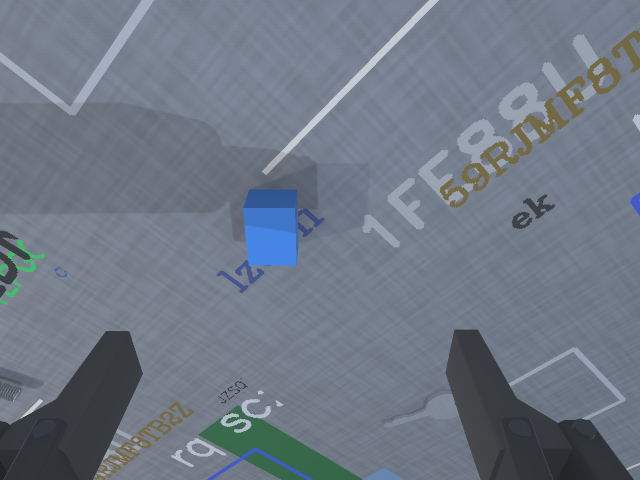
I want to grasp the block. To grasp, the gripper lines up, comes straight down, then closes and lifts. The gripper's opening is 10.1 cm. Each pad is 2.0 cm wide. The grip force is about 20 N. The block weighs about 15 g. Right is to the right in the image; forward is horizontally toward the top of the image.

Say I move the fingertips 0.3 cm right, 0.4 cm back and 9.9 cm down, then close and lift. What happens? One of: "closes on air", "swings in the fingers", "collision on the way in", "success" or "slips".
success

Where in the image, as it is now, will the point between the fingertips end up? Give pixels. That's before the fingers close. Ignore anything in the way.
(310, 218)

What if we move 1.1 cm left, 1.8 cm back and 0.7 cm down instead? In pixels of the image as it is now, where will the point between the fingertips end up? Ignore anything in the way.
(263, 375)

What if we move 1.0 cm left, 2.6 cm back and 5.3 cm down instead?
(279, 308)

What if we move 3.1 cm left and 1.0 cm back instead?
(201, 373)

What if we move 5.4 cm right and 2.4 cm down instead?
(441, 304)

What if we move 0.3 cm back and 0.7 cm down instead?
(294, 345)

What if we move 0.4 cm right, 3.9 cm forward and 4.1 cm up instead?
(291, 365)

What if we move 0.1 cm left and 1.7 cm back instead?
(292, 389)

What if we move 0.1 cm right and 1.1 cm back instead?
(296, 377)
